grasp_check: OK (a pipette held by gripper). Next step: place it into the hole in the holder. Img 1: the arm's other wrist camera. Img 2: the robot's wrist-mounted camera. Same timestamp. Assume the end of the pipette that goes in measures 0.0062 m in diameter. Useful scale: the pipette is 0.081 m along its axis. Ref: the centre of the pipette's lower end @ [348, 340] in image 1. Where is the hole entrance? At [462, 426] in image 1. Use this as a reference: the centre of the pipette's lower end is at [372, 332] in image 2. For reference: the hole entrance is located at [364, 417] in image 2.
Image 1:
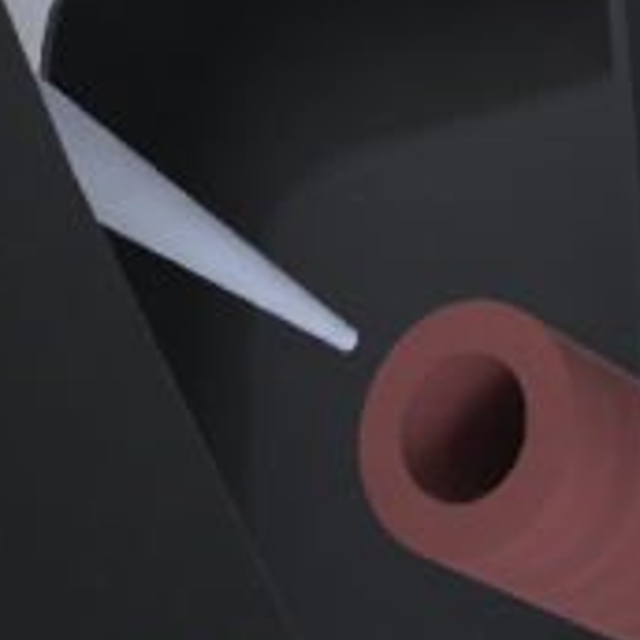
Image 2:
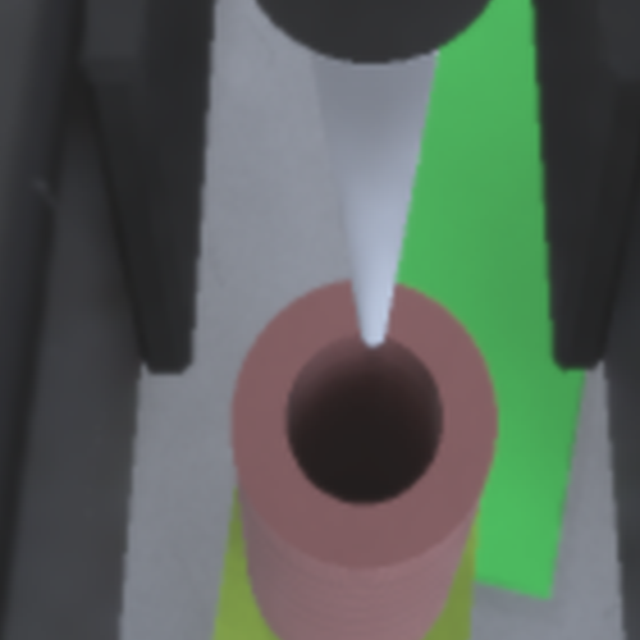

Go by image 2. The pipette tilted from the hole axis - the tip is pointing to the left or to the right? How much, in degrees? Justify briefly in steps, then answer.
Tip at [372, 332]
30 mm back along its center line: [373, 42]
If it were straight, that would be at [393, 127]
The difference has a component of 20.5 px to the left
At about 25.03 px/mm, that's 20.5 / 25.03 = 0.8 mm
Its back end leans asin(0.8 / 30) = 2° that way, so its tip points to the right
Answer: Right, 2 degrees
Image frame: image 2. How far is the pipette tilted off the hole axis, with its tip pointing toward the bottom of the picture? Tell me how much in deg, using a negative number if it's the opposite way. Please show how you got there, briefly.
Tip at [372, 332]
30 mm back along its center line: [373, 42]
If it were straight, that would be at [393, 127]
The difference has a component of 86.6 px toward the top of the picture
At about 24.59 px/mm, that's 86.6 / 24.59 = 3.5 mm
Its back end leans asin(3.5 / 30) = 7° that way, so its tip points toward the bottom of the picture
Answer: 7
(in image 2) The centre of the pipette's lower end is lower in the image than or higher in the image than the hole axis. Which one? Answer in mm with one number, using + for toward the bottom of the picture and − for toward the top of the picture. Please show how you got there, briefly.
Tip at [372, 332], hole at [364, 417]
Gap along the axis ≈ 11.0 mm
Pushed straight in, it lands at [367, 385]
Its miss has a component of 31.8 px toward the top of the picture
Scale that way ≈ 19.56 px/mm
Offset = 31.8 / 19.56 = 1.6 mm
Answer: -1.6
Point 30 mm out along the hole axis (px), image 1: [123, 253]
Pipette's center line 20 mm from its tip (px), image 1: [102, 178]
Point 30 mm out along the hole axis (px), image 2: [381, 253]
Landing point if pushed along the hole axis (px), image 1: [460, 398]
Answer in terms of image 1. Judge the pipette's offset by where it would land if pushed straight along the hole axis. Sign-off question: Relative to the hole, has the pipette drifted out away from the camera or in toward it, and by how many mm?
Out away from the camera, 0.9 mm
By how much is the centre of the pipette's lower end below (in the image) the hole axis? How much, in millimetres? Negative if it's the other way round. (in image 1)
-1.3
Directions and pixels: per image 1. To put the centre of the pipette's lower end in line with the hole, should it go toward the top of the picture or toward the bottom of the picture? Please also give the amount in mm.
Down, 1.3 mm
